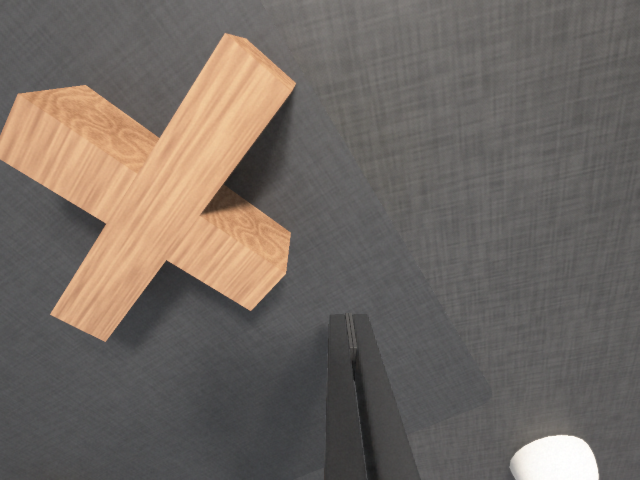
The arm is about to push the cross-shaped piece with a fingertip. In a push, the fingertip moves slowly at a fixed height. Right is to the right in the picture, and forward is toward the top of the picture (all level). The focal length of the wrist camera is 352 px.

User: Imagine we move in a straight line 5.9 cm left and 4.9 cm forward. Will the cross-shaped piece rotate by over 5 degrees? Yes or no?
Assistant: No

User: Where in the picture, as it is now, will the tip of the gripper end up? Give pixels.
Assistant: [182, 223]

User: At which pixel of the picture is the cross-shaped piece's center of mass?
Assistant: [170, 201]

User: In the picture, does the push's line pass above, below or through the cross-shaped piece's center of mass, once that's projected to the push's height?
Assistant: Through it
